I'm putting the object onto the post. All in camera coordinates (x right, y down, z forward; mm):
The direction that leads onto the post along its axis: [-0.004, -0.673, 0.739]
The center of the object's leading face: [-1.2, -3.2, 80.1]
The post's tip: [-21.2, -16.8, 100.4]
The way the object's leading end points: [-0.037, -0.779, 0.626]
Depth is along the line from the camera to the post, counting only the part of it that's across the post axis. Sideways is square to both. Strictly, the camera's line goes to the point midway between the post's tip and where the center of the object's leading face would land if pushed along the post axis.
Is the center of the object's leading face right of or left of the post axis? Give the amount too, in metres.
Right, 0.019 m
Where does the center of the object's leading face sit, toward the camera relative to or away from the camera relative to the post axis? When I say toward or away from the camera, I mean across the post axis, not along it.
Toward
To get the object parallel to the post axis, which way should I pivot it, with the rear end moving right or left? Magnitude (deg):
Left, 4 degrees
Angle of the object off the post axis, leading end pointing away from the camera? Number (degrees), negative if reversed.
-8
